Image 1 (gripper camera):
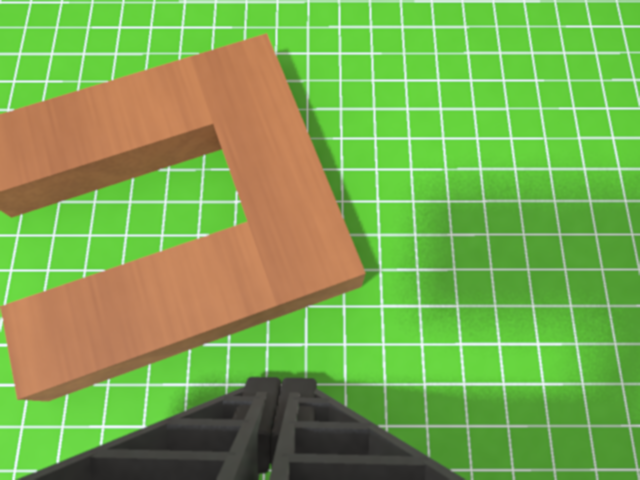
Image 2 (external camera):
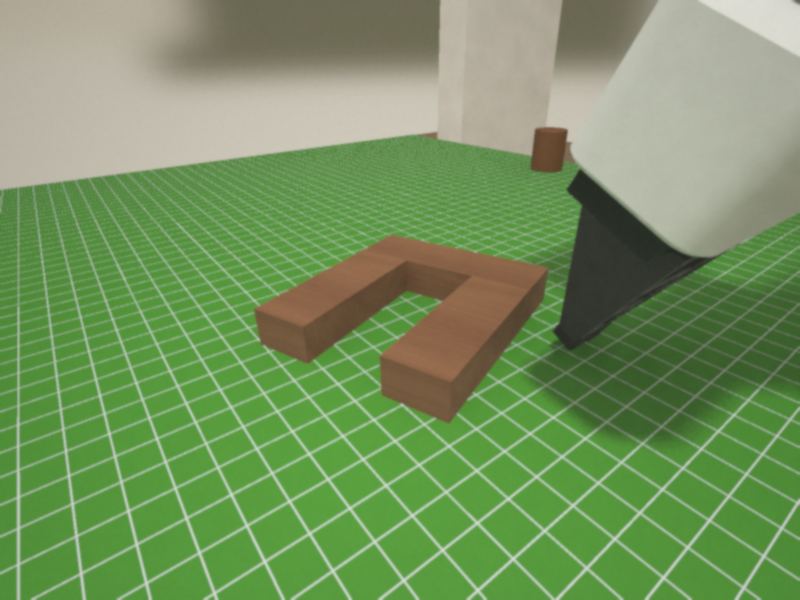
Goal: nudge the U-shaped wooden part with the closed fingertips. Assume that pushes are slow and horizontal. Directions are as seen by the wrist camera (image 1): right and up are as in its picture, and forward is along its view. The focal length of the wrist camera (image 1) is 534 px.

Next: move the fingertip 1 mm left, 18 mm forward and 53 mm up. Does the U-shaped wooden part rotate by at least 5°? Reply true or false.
true

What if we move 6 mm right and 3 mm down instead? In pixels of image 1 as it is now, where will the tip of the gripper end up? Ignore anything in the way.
(305, 405)
